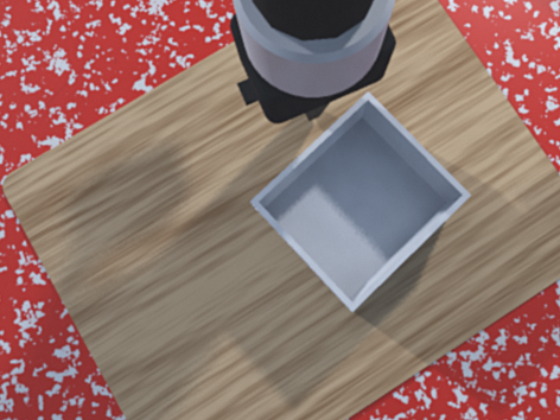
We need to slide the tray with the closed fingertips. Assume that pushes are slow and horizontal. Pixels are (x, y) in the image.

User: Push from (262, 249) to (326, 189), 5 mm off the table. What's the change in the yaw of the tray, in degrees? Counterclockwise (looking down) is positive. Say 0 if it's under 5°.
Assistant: -27
